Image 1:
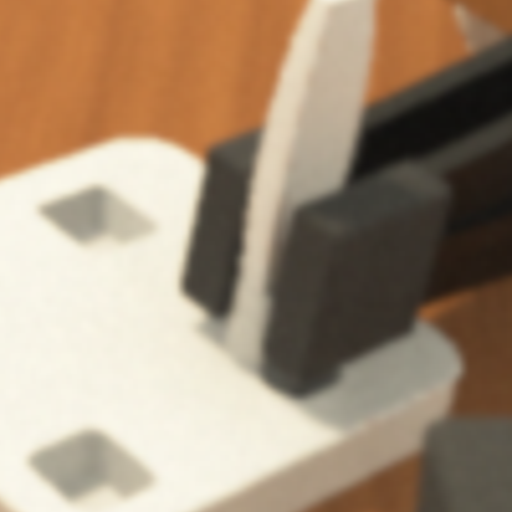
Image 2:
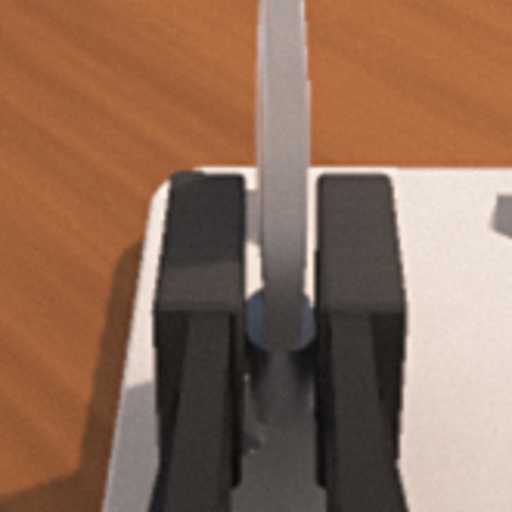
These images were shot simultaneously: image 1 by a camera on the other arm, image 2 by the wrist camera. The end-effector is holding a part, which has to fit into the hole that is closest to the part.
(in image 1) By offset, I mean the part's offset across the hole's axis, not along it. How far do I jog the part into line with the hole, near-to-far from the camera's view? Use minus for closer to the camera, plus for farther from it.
-1.8 mm
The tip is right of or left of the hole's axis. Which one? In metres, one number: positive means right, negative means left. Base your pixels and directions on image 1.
-0.0053
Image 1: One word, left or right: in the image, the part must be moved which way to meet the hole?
right
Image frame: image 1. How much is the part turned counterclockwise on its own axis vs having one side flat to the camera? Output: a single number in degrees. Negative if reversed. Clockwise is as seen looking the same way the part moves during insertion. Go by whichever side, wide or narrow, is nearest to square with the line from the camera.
-33
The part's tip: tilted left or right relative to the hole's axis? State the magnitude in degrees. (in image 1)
0°
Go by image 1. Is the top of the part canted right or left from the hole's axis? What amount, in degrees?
0°
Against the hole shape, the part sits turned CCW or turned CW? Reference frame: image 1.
CCW
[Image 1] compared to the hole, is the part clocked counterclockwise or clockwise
counterclockwise
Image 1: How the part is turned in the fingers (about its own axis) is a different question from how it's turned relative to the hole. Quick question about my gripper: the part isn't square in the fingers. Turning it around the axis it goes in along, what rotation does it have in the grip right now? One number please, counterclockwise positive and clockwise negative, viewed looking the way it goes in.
4°
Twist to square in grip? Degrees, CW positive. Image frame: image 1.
+4°
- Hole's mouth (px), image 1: (299, 372)
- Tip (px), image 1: (261, 342)
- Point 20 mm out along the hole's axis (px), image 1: (334, 235)
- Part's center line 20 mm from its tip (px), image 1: (294, 204)
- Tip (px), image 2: (279, 393)
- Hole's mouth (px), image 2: (226, 417)
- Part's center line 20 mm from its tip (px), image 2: (280, 233)
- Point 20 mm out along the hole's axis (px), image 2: (224, 257)
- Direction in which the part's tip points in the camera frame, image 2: [-0.01, 0.89, 0.45]
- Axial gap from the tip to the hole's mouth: 0.0016 m
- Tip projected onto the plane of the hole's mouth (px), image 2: (279, 405)
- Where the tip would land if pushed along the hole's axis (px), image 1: (258, 353)
